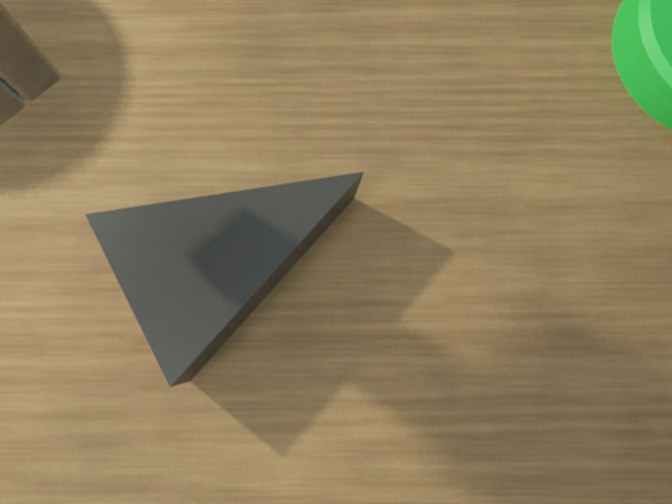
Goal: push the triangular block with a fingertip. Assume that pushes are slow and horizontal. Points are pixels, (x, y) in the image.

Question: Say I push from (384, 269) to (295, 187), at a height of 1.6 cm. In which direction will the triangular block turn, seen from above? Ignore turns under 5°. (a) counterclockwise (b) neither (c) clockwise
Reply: a
